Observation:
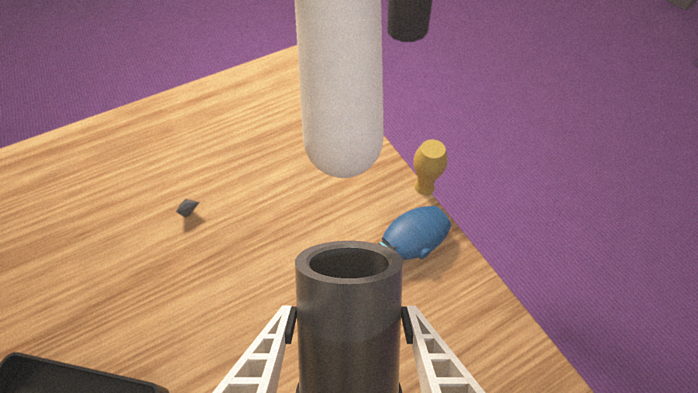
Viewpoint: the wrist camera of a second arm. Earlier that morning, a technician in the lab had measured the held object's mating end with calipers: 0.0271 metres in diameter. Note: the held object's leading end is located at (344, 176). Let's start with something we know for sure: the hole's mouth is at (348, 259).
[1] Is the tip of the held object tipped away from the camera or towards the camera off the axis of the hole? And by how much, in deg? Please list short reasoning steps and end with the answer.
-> Tip at (344, 176)
50 mm back along its center line: (338, 21)
If it were straight, that would be at (344, 20)
The difference has a component of 1.3 px away from the camera
At about 0.59 px/mm, that's 1.3 / 0.59 = 2.2 mm
Its tail end leans asin(2.2 / 50) = 3° that way, so its tip points towards the camera
So: Towards, 3 degrees
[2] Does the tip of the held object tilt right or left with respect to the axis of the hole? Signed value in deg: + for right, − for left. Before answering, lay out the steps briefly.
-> Tip at (344, 176)
50 mm back along its center line: (338, 21)
If it were straight, that would be at (344, 20)
The difference has a component of 5.8 px left
At about 3.17 px/mm, that's 5.8 / 3.17 = 1.8 mm
Its tail end leans asin(1.8 / 50) = 2° that way, so its tip points right
So: 2
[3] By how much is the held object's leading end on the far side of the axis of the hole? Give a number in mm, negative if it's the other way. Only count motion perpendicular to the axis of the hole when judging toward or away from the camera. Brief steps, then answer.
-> Tip at (344, 176), hole at (348, 259)
Gap along the axis ≈ 28.4 mm
Pushed straight in, it lands at (345, 254)
Its miss has a component of 5.1 px away from the camera
Scale that way ≈ 1.1 px/mm
Offset = 5.1 / 1.1 = 4.6 mm
So: 4.6
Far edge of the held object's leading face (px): (344, 175)
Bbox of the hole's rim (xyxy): [309, 245, 388, 276]
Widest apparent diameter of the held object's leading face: 16 px
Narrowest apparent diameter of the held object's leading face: 2 px
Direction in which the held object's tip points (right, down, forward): [0.04, 0.98, 0.20]
